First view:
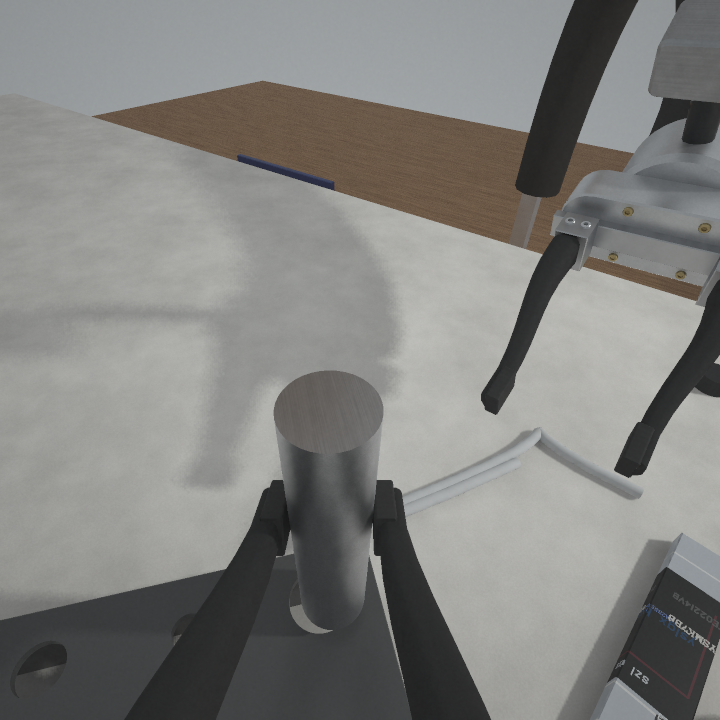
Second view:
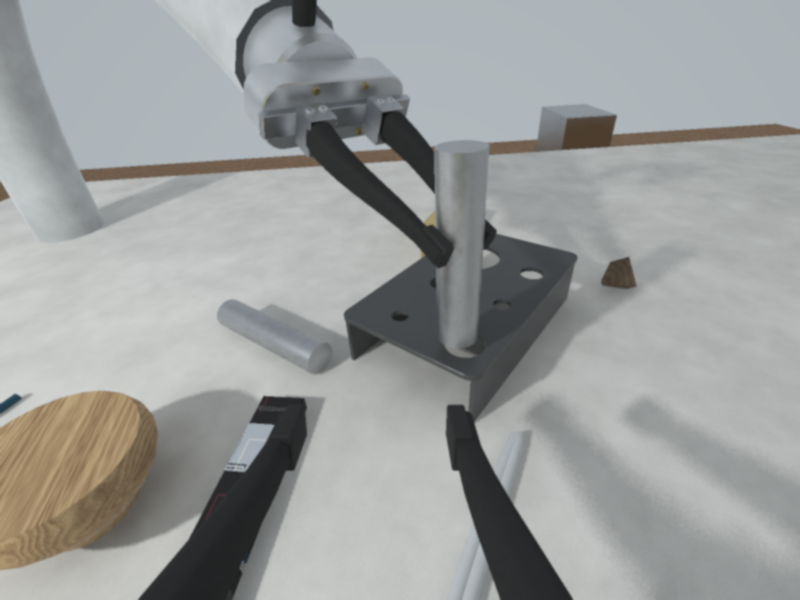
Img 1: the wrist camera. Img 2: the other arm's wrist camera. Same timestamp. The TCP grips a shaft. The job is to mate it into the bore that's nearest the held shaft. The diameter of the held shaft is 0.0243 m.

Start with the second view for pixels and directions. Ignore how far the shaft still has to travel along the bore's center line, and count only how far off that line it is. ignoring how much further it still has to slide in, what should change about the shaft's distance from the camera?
make it farther
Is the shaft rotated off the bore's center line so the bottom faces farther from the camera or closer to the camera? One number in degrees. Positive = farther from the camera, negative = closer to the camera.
-1
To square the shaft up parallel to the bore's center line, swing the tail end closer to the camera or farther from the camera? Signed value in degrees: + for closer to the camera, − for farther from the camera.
1
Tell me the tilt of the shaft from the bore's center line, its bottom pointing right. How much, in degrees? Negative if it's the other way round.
1
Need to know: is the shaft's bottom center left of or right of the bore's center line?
Left
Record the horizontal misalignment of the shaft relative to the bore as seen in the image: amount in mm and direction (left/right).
4.7 mm left
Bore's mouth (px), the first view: [320, 598]
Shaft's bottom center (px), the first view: [332, 594]
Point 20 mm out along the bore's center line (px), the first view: [319, 577]
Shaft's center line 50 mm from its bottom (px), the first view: [331, 532]
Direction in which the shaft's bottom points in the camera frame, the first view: [-0.03, 0.74, 0.68]
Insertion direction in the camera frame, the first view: [-0.03, 0.75, 0.66]
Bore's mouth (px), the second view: [464, 343]
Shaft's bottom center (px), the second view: [457, 334]
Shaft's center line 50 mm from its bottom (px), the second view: [459, 261]
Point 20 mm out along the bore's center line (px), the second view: [466, 317]
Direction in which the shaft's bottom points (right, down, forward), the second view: [0.06, 0.83, 0.55]
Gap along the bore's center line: 8.4 mm
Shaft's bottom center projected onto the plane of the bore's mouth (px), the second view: [456, 345]
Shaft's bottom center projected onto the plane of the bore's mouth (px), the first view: [333, 603]
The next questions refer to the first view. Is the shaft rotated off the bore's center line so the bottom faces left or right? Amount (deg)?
0°
